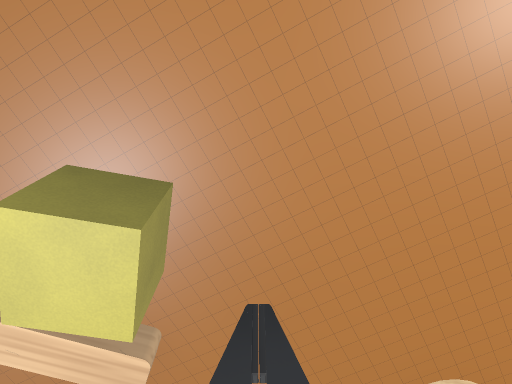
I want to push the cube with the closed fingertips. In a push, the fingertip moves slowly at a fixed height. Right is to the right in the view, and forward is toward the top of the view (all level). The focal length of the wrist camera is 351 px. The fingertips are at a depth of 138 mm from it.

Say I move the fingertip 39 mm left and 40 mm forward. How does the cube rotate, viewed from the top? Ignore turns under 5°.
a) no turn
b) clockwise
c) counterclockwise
c

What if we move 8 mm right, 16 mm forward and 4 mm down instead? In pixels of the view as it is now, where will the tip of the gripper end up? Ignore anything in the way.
(279, 267)

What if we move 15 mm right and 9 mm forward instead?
(297, 289)

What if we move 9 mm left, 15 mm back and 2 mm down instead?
(235, 334)

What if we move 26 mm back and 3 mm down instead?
(258, 354)
